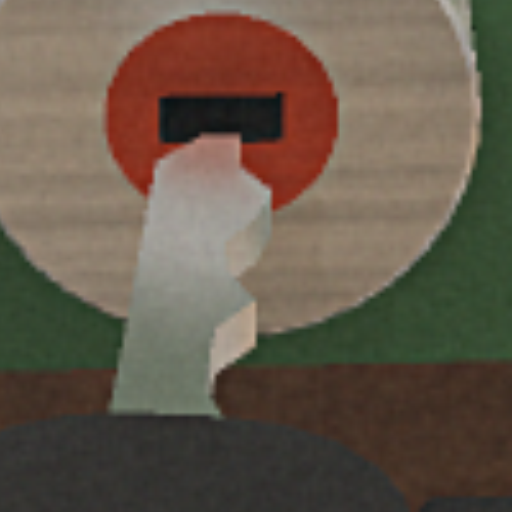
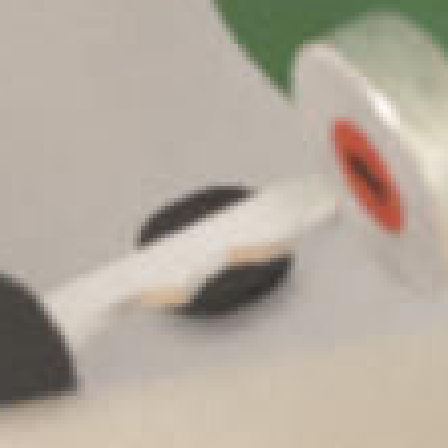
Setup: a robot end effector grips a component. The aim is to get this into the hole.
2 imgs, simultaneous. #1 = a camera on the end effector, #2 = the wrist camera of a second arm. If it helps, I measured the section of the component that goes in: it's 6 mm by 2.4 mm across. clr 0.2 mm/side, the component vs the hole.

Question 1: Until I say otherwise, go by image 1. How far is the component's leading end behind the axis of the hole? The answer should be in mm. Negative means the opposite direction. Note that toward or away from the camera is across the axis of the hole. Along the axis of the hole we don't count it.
0.0

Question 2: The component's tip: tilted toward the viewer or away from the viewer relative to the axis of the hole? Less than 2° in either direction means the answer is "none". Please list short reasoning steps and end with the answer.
If it were straight, the component would be seen about 28° from end-on
It's seen about 28° from end-on
Its rear end leans 28 - 28 = 0°
=> none
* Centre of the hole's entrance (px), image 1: (221, 118)
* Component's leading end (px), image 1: (221, 157)
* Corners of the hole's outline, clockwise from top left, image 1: (158, 95), (283, 92), (284, 141), (160, 144)
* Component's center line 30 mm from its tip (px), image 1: (171, 483)
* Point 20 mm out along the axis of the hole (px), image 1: (216, 316)
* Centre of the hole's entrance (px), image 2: (367, 176)
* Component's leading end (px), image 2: (329, 197)
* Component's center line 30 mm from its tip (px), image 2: (25, 345)
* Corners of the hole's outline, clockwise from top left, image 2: (347, 146), (385, 186), (388, 206), (350, 166)
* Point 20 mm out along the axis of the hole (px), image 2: (179, 279)
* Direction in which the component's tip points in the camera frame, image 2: [0.81, -0.40, 0.42]
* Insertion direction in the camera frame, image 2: [0.77, -0.44, 0.45]
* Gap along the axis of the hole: 4.2 mm
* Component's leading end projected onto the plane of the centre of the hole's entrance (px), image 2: (368, 176)
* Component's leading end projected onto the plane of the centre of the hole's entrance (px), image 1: (222, 119)

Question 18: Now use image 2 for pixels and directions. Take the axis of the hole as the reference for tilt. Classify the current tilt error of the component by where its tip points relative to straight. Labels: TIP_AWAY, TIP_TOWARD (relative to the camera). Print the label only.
TIP_TOWARD
